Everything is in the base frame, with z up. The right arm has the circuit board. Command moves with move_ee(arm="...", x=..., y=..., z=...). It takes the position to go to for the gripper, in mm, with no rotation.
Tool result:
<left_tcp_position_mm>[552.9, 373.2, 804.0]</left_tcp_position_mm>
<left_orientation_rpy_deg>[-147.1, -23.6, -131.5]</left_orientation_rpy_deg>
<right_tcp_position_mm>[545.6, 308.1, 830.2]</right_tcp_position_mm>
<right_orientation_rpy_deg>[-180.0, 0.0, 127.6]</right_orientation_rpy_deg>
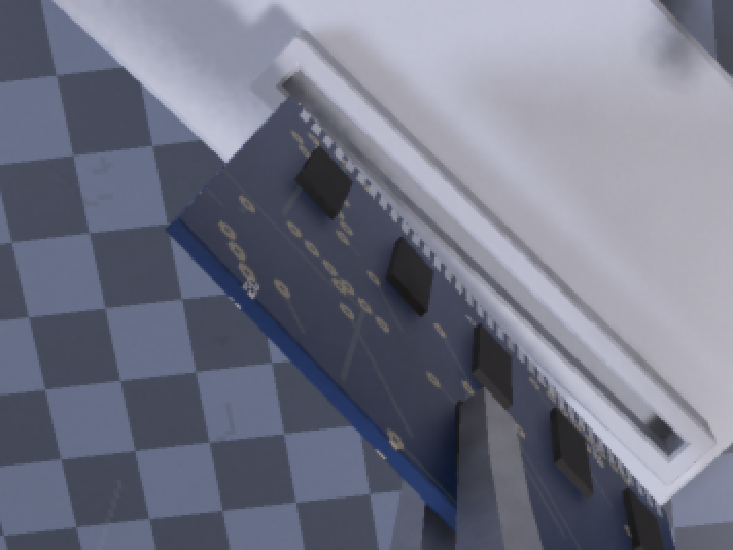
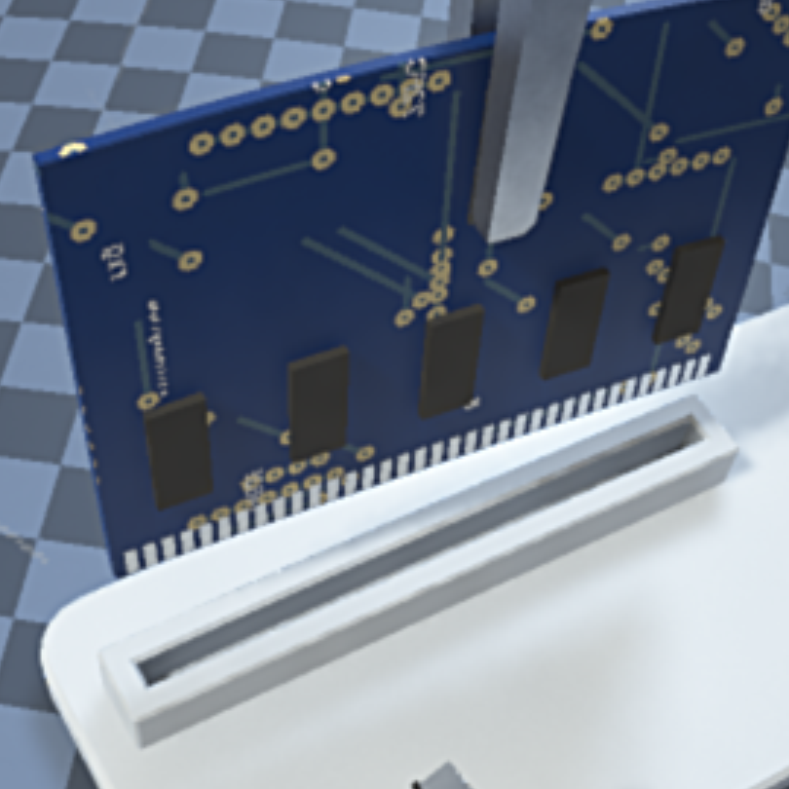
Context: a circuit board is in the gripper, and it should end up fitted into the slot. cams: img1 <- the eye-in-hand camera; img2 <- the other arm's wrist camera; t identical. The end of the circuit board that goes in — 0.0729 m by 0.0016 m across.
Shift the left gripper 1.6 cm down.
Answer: move_ee(arm="left", x=552.9, y=373.2, z=788.0)
